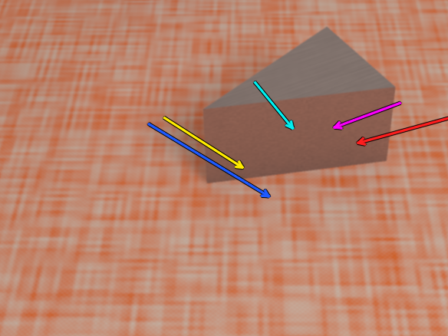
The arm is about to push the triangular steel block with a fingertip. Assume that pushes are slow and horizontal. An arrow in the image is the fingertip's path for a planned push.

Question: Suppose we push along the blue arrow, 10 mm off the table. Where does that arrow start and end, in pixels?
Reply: From (148, 124) to (268, 196)

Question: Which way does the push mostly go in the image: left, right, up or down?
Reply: right

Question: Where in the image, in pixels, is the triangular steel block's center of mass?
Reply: (308, 110)

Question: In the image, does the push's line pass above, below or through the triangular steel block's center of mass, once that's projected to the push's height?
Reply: Below it

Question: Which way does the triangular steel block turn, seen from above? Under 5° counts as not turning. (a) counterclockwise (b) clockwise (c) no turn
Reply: a
